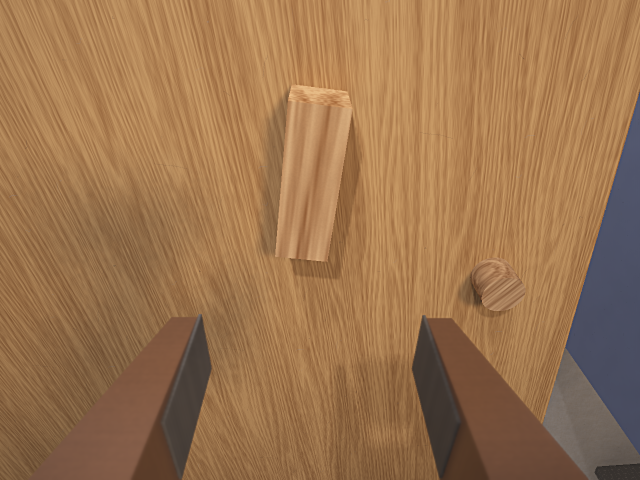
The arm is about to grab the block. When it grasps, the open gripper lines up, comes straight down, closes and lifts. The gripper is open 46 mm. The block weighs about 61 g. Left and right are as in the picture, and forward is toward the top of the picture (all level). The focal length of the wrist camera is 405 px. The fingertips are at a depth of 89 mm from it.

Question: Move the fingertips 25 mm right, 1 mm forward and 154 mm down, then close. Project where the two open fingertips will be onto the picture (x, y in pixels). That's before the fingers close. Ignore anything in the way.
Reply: (318, 127) and (402, 128)

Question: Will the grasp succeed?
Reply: No
